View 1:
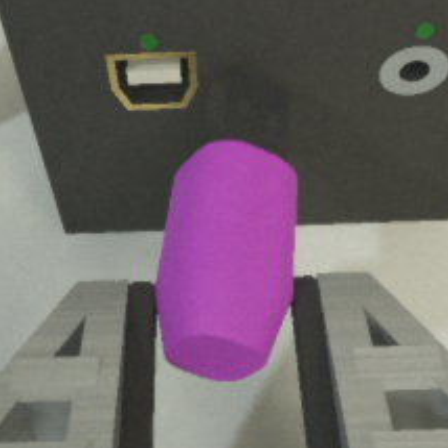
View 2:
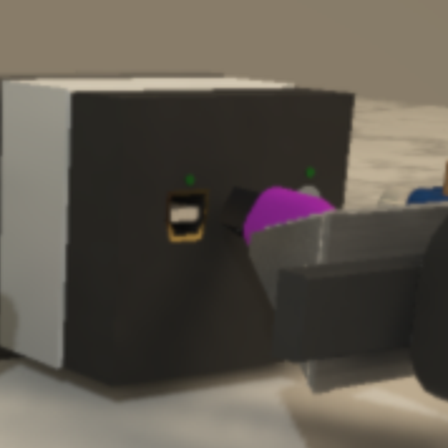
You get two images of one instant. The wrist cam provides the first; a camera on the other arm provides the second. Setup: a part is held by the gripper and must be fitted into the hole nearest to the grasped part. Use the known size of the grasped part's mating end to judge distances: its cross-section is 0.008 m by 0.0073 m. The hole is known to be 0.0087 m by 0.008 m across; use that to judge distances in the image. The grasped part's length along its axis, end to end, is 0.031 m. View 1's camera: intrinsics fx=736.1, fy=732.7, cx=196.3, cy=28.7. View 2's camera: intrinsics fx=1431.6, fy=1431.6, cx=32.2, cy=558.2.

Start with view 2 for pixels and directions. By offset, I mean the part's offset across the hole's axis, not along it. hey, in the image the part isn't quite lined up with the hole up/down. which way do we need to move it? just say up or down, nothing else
down
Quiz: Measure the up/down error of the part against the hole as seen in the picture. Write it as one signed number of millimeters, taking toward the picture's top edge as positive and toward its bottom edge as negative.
+2.5 mm
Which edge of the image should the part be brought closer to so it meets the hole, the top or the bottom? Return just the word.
bottom
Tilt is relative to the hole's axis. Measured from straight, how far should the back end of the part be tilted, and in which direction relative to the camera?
8°, away from the camera
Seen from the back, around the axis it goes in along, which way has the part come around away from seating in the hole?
Clockwise
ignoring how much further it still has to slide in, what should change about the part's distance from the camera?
make it closer
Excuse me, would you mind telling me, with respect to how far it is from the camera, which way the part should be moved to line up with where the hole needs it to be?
Nearer the camera
